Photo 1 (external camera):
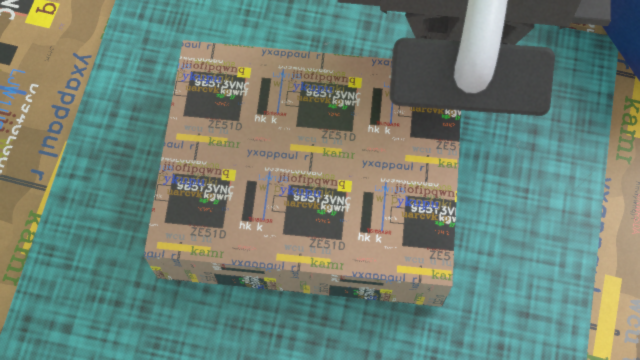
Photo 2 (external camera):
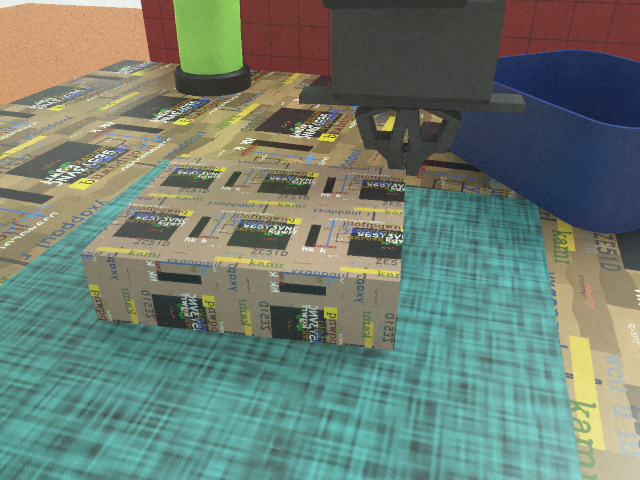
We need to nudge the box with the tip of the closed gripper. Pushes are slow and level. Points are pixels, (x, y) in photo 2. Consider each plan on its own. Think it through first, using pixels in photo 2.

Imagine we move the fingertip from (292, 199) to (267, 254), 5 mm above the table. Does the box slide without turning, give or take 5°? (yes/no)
Center of mass: (267, 237)
Looking along the push, its line passes 2 mm right of the center of mass.
That leaves almost no lever to turn it.
Answer: yes

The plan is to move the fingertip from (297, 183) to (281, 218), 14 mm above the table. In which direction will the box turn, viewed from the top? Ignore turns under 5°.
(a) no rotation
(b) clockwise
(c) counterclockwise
Center of mass: (267, 237)
Looking along the push, its line passes 1 mm left of the center of mass.
That leaves almost no lever to turn it.
Answer: a
